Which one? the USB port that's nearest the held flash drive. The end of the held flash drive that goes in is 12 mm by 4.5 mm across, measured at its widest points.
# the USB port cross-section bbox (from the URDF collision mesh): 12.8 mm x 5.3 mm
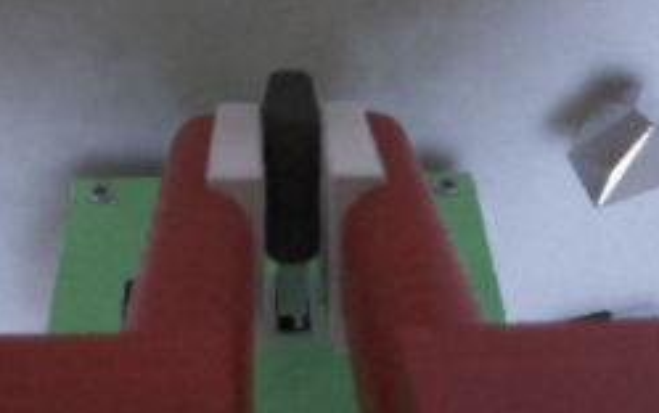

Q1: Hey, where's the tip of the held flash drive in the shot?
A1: (291, 288)

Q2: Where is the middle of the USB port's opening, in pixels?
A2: (292, 302)

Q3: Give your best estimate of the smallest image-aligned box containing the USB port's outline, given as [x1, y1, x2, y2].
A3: [274, 273, 310, 332]

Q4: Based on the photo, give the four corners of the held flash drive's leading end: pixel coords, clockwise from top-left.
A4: (276, 261), (304, 261), (307, 315), (277, 316)

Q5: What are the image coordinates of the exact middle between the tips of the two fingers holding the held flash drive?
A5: (290, 178)

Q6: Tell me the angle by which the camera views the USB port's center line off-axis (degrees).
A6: 44.6

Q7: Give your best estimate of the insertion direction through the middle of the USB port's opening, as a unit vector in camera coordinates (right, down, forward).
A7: [-0.02, 0.74, 0.67]

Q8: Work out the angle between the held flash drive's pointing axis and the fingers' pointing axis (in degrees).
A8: 69.8

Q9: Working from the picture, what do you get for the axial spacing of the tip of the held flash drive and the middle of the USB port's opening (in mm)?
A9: 3.0

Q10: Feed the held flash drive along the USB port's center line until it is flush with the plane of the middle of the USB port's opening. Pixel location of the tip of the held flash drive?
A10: (291, 301)

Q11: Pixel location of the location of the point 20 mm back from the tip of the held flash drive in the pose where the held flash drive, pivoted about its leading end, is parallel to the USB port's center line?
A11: (291, 188)

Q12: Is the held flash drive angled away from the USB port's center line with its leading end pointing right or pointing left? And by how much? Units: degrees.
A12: 0.1 degrees right

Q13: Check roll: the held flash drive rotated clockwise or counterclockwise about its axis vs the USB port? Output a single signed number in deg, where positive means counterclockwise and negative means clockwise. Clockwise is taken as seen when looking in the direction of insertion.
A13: 0.0
